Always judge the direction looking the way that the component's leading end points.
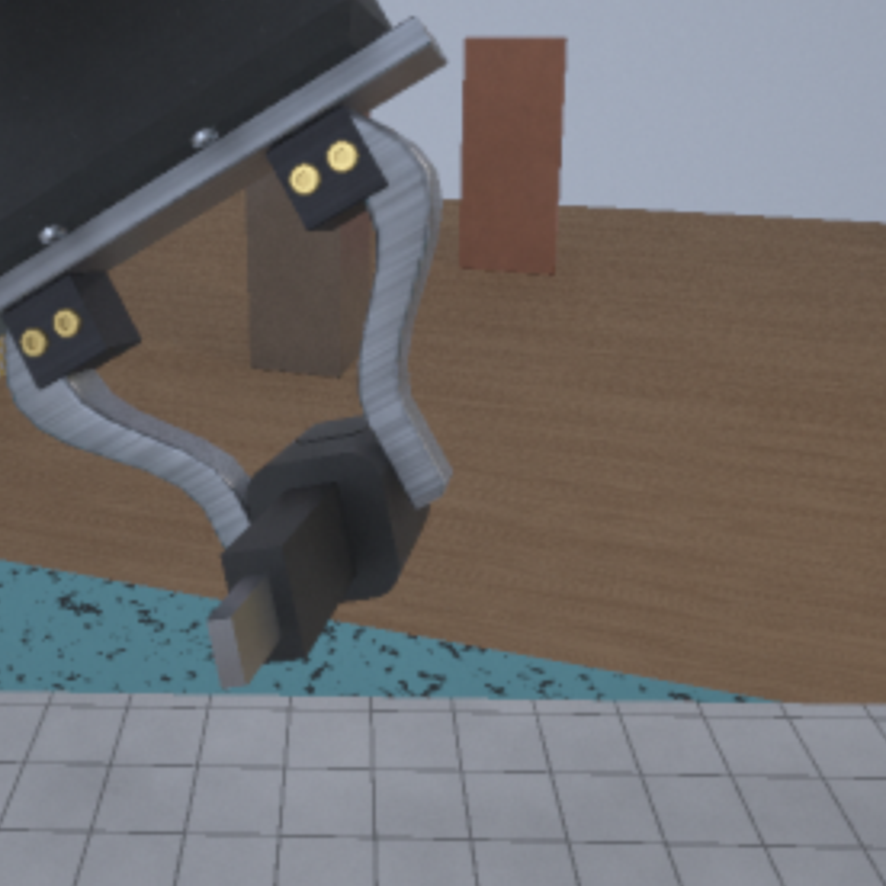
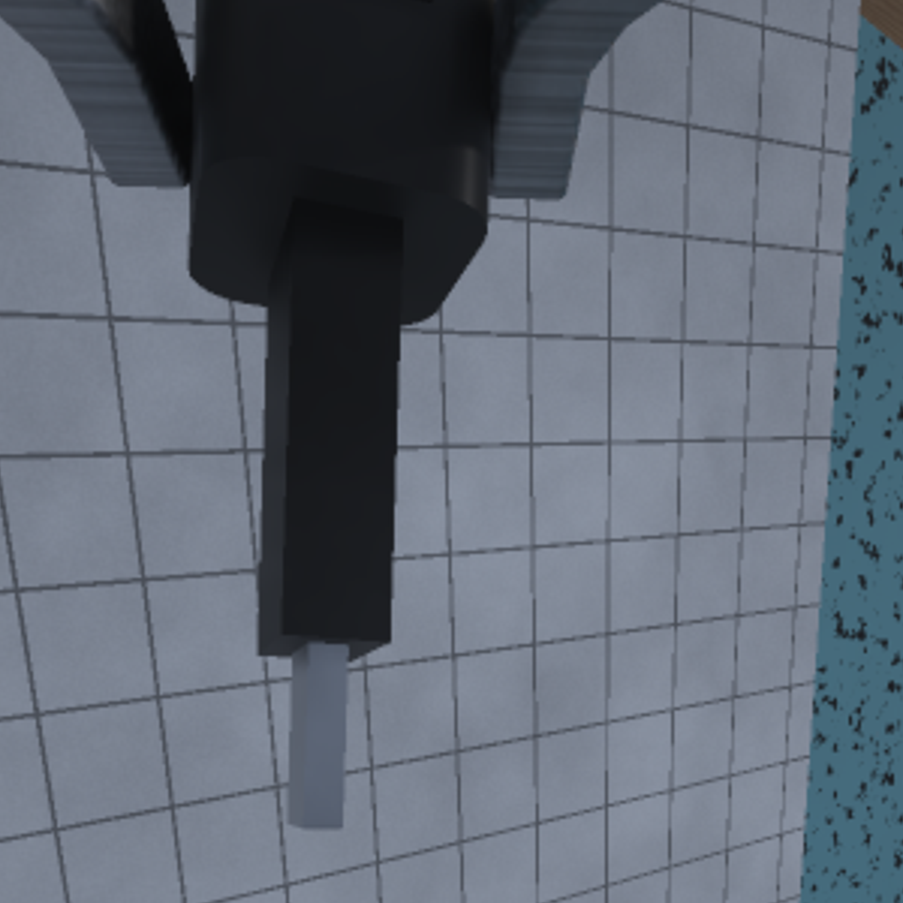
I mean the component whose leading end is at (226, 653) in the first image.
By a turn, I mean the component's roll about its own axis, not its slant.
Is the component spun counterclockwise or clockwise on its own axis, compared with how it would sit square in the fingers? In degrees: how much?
17 deg counterclockwise
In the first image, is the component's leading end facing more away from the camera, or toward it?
Toward
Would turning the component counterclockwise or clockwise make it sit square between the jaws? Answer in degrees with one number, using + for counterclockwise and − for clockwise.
-17
